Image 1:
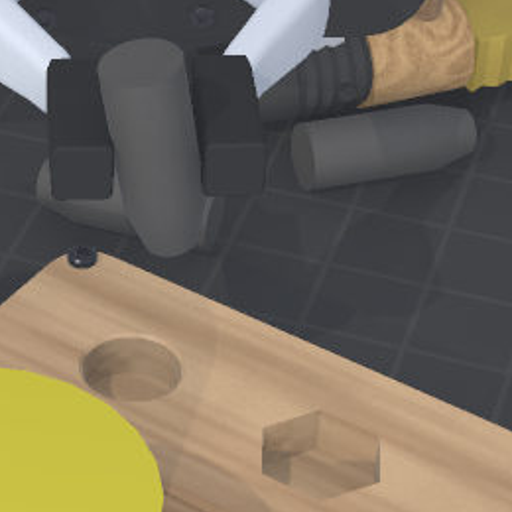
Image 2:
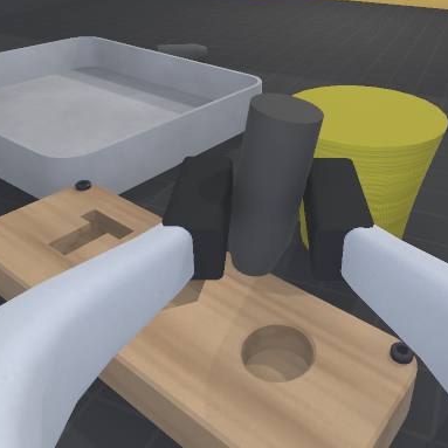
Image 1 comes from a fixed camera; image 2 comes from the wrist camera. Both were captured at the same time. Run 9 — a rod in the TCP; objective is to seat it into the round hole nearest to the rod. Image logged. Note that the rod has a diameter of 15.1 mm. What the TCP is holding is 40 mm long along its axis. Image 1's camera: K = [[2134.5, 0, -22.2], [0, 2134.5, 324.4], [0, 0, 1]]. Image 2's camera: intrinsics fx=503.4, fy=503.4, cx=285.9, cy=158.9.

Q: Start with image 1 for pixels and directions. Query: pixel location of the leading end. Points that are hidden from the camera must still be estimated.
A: (171,239)

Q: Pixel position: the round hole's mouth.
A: (131,366)

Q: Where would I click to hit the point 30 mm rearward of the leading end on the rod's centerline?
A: (148,107)

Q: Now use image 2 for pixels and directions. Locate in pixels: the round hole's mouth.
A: (277,349)

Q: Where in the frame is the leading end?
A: (252,262)

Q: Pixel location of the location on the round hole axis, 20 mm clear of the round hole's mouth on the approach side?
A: (279,290)

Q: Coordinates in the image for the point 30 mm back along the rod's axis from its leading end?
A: (277,149)

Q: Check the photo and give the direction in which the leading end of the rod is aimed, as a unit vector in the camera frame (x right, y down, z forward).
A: [-0.21, 0.88, 0.43]

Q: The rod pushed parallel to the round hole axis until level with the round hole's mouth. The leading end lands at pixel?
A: (252,353)

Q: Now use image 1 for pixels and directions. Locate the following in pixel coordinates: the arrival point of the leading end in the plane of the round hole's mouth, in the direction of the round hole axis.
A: (165,361)

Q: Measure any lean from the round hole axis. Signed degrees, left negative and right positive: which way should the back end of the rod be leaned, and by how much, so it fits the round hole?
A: +10°

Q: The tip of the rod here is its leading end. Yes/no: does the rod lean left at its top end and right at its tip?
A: yes

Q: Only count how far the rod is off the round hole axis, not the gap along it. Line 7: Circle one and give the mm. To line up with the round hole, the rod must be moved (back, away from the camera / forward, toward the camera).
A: Forward, toward the camera, 2.0 mm

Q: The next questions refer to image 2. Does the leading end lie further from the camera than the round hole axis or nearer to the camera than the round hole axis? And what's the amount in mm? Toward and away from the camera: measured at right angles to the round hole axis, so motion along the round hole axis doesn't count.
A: Nearer, 1.3 mm
